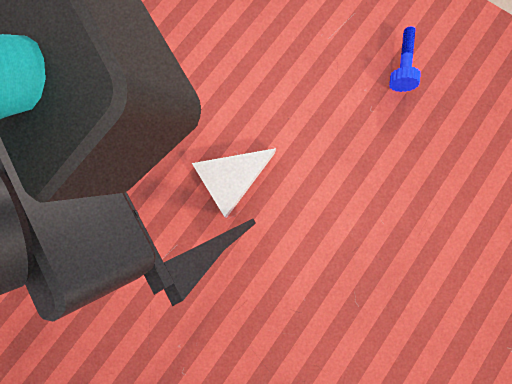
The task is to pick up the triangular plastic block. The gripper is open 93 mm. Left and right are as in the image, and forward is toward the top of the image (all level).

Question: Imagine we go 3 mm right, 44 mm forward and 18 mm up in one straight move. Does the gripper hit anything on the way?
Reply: No
